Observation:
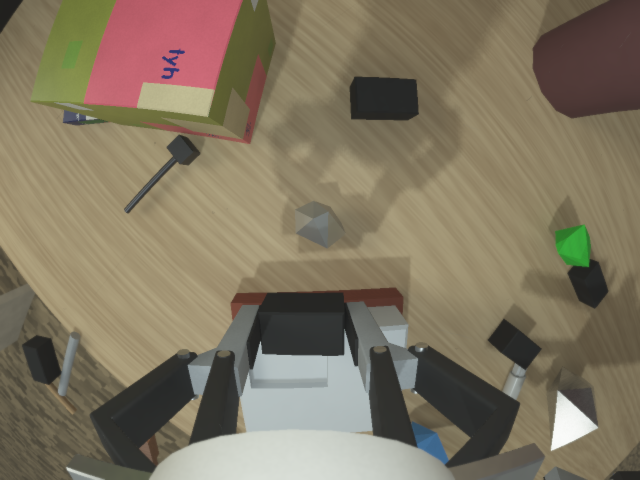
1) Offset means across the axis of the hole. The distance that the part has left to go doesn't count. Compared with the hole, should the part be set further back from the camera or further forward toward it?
Further back

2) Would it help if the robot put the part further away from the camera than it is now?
Yes

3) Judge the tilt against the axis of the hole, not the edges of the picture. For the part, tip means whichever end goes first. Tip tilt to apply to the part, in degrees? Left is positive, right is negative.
+5°

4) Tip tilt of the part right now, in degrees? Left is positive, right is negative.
-5°

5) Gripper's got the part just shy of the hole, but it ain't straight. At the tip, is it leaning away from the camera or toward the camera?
Toward

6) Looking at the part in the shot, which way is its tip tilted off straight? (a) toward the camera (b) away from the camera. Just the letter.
a

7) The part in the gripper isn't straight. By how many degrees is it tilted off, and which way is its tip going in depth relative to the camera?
3°, tip toward the camera

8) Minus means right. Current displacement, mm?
-8.7 mm

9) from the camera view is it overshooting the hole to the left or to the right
to the right
